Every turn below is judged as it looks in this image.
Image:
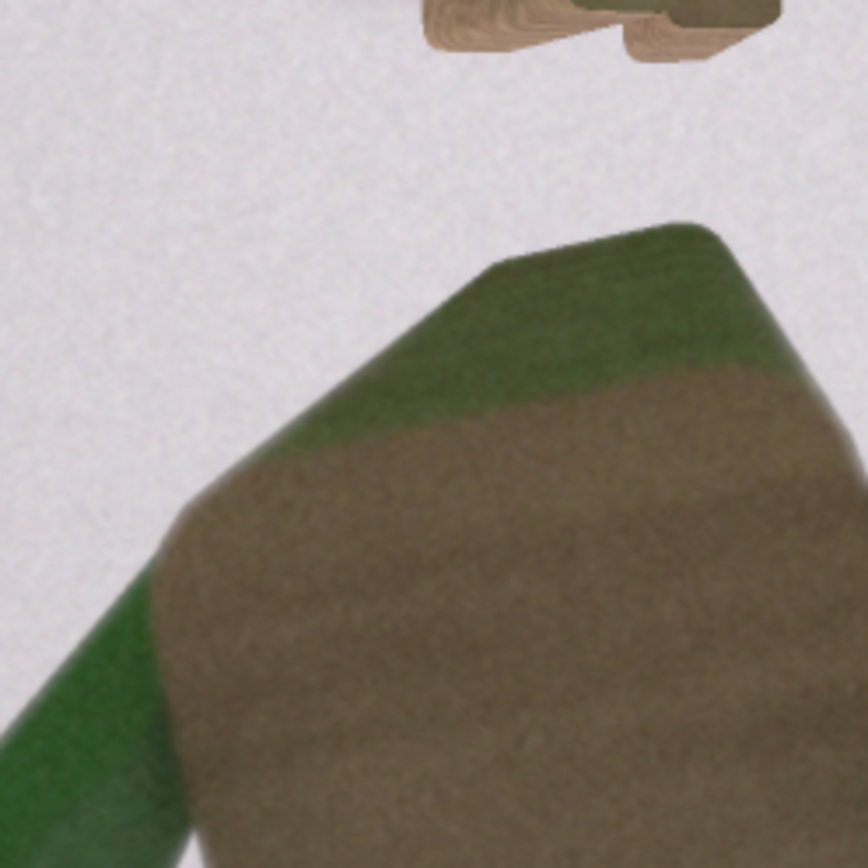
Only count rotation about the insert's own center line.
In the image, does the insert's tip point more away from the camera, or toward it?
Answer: Away
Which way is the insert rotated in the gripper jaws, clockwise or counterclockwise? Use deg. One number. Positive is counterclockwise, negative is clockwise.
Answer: 12.2
